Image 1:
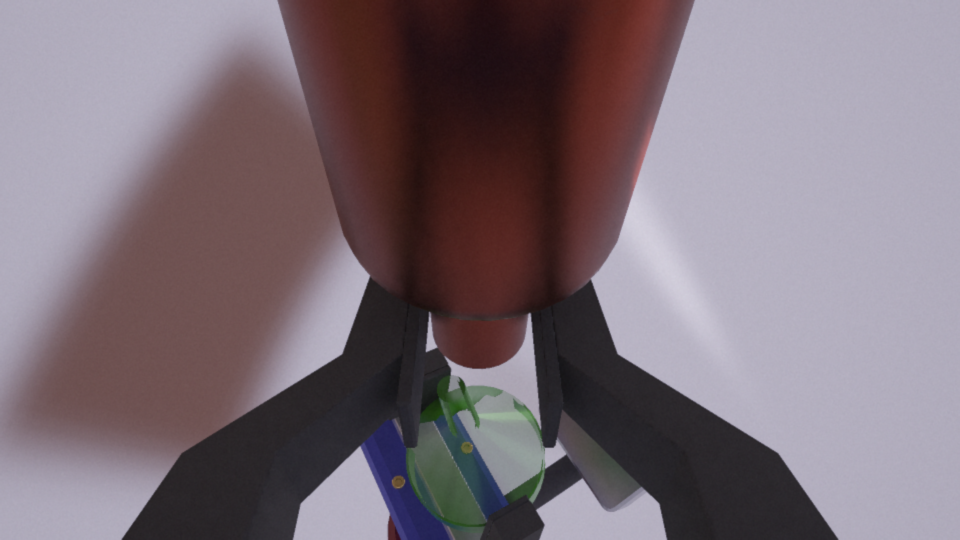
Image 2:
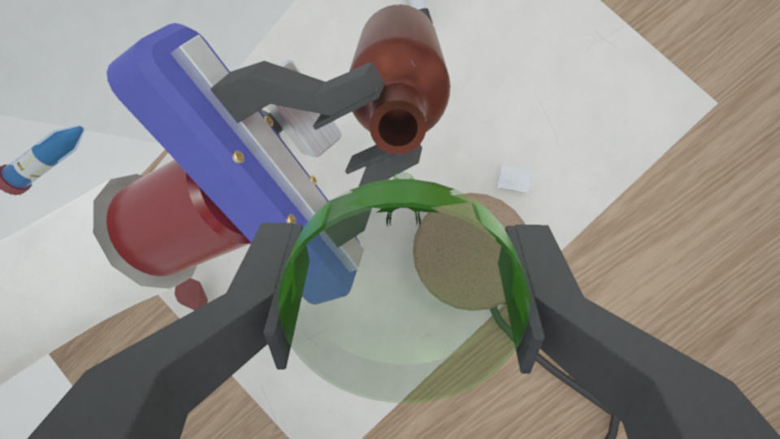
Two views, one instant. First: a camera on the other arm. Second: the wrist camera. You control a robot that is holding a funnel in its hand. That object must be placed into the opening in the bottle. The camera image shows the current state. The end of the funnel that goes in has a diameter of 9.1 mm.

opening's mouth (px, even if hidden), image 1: (479,326)
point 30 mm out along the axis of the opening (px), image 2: (397,168)

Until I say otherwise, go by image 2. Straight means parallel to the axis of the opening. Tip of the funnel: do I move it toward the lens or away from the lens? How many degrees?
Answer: Toward the lens, 7°

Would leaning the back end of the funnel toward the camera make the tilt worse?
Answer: Yes
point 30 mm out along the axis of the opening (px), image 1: (478,388)
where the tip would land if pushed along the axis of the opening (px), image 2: (403,145)
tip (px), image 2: (403,182)
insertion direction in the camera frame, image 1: [0.01, -0.61, -0.79]

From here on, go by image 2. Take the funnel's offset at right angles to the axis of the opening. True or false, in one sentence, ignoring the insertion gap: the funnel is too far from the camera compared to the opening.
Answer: True, it is too far from the camera.
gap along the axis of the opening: 26.5 mm
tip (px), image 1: (451,388)

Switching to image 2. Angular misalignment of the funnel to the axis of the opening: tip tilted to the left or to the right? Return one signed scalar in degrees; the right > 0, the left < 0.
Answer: 1

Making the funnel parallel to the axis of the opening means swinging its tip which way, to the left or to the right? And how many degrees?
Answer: 1 degree left
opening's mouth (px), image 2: (398,128)
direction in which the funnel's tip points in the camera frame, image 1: [-0.10, -0.56, -0.82]
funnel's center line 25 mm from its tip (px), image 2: (403,220)
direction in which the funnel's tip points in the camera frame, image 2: [0.03, -0.46, 0.89]
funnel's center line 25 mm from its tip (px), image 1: (463,422)
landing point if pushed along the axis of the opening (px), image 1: (447,333)
